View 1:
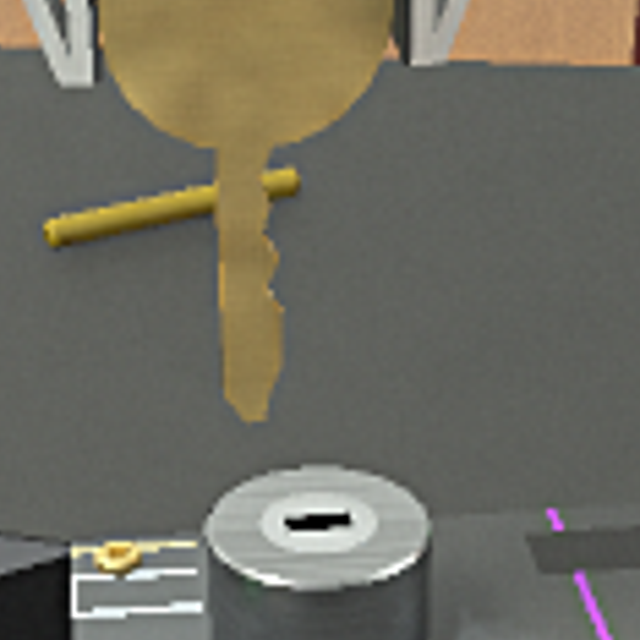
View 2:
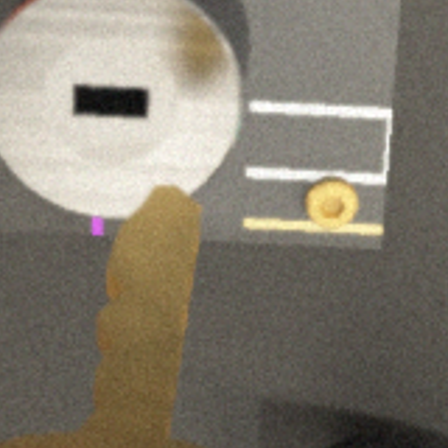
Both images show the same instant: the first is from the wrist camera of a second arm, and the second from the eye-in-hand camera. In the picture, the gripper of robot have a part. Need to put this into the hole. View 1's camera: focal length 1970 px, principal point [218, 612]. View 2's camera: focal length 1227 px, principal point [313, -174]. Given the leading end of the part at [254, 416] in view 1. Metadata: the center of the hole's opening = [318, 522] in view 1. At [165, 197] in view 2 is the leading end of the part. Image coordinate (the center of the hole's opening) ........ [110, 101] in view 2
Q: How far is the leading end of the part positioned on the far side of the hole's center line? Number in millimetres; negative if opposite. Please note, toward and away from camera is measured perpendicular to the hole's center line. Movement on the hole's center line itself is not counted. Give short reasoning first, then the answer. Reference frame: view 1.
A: View 1: leading end at [254, 416], hole at [318, 522]
View 2: leading end at [165, 197], hole at [110, 101]
Let g be the gap along the axis, d the offset away from view 1's camera, and s the offset to the right in view 1
s ≈ -6.5 mm
In view 1 it looks 10.8 mm out along the axis: 0.85 g + 0.52 d + 0.01 s = 10.8
In view 2 it looks 5.8 mm out along the axis: 0.45 g + 0.88 d + 0.17 s = 5.8
Solving: g = 11.6 mm, d = 1.9 mm
Final answer: +1.9

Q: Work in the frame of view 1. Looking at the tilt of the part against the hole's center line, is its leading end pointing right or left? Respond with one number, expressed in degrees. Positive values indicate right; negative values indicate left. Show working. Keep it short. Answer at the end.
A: Leading end at [254, 416]
30 mm back along its center line: [247, 132]
If it were straight, that would be at [247, 132]
The difference has a component of 0.0 px right
At about 10.74 px/mm, that's 0.0 / 10.74 = 0.0 mm
Its rear end leans asin(0.0 / 30) = 0° that way
Final answer: 0

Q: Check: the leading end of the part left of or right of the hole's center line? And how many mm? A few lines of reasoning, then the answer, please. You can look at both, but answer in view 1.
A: Leading end at [254, 416], hole at [318, 522]
Gap along the axis ≈ 11.5 mm
Pushed straight in, it lands at [256, 513]
Its miss has a component of 62.1 px left
Scale that way ≈ 9.58 px/mm
Offset = 62.1 / 9.58 = 6.5 mm
Final answer: left, 6.5 mm

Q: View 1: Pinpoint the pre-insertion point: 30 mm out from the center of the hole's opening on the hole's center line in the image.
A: [318, 254]

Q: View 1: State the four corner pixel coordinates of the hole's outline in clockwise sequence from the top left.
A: [284, 517], [349, 512], [353, 528], [287, 532]

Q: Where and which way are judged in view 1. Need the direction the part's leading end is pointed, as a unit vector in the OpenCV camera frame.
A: [0.03, 0.83, 0.56]

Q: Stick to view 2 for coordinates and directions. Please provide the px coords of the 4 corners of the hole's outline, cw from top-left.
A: [72, 83], [149, 87], [148, 119], [72, 115]

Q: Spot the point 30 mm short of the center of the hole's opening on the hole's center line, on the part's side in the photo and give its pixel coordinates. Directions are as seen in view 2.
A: [40, 302]

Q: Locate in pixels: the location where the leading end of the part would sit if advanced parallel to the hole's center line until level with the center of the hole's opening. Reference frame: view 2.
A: [180, 131]

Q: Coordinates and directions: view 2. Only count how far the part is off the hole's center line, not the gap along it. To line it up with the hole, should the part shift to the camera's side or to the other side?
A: the camera's side

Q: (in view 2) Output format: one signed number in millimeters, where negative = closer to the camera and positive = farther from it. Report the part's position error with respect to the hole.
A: 1.1
